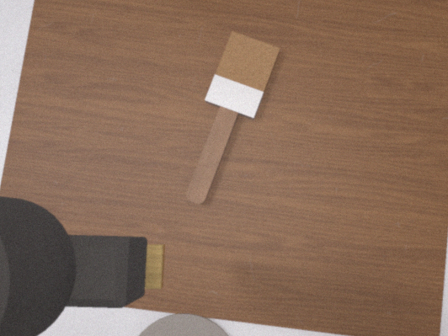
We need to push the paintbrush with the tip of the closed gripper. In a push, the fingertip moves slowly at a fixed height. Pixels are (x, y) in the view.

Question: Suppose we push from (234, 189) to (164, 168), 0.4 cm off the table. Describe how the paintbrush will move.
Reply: It slides, and turns clockwise by about 30° (seen from above).
